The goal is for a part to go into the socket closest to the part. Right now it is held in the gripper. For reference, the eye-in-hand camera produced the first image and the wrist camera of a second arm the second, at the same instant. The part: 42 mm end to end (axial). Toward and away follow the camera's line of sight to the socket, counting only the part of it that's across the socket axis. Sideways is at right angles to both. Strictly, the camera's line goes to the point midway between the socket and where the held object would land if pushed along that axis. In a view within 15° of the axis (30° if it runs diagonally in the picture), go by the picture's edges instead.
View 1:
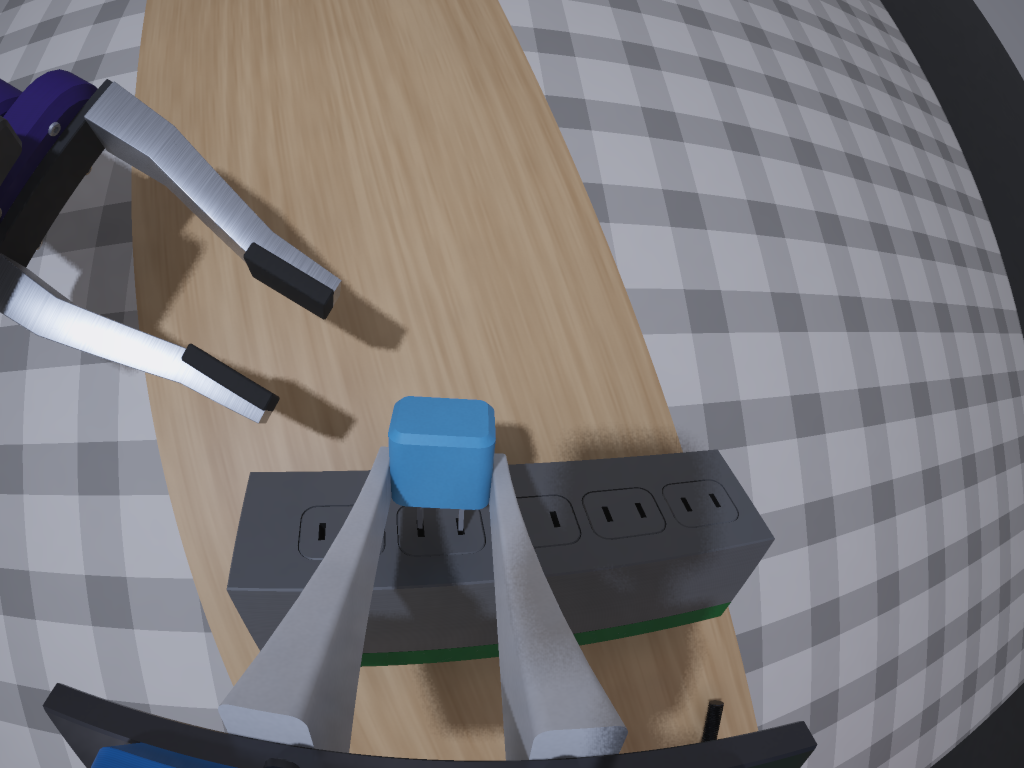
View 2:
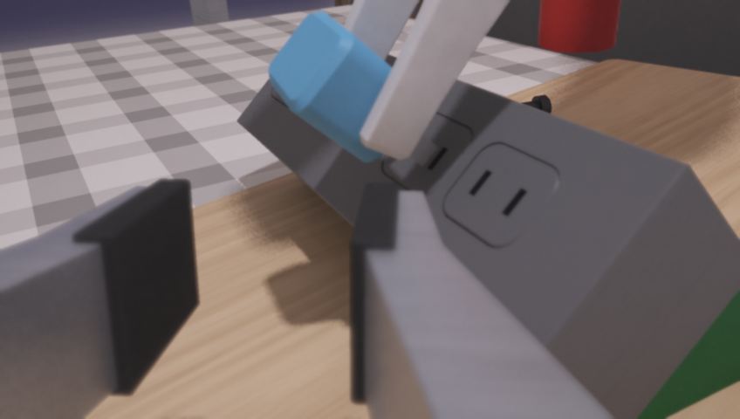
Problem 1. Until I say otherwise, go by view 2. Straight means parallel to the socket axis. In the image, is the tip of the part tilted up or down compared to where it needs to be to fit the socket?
up

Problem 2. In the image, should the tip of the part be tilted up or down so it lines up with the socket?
down

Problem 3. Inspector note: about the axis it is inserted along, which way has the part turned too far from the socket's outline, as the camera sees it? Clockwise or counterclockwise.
clockwise

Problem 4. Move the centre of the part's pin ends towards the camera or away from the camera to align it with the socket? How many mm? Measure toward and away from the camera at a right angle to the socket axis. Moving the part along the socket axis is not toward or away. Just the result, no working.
0.0 mm

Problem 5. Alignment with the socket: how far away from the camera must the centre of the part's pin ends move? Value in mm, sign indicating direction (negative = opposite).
0.0

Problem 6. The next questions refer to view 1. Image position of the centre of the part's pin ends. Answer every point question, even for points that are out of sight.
(440, 522)

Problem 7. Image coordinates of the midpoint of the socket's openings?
(440, 527)

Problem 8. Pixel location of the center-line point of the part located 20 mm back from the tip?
(441, 476)

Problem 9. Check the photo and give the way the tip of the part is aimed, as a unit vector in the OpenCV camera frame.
[-0.11, 0.85, 0.52]

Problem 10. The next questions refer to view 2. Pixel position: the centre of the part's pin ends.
(419, 146)

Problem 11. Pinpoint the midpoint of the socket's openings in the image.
(424, 151)

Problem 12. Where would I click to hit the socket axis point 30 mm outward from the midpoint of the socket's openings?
(349, 82)

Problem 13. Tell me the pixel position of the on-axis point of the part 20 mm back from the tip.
(367, 105)

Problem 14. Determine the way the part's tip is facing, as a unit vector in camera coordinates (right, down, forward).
[0.68, 0.44, 0.59]

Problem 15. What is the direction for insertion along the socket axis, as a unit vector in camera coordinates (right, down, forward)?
[0.65, 0.49, 0.59]

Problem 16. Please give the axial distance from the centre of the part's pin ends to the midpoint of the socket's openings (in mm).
2.4

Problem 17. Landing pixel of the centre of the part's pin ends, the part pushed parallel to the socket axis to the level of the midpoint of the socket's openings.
(424, 151)

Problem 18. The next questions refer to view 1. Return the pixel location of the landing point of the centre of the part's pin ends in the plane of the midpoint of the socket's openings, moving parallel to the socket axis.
(440, 527)
